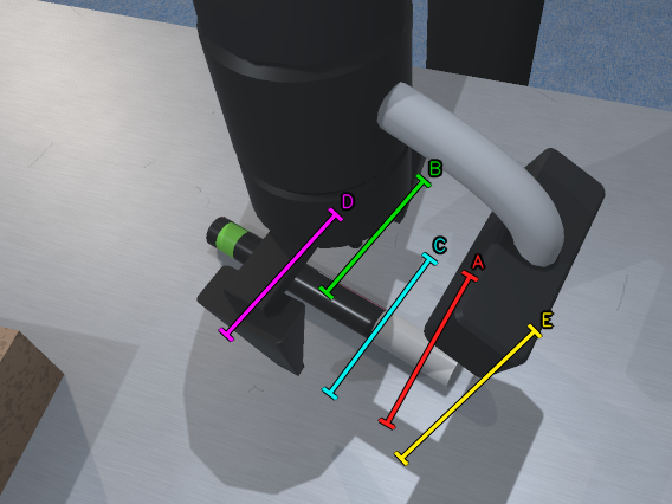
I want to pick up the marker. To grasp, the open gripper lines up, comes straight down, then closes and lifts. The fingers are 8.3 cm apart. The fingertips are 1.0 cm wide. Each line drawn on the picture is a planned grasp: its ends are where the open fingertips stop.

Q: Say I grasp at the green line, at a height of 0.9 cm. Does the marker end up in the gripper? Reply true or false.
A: false
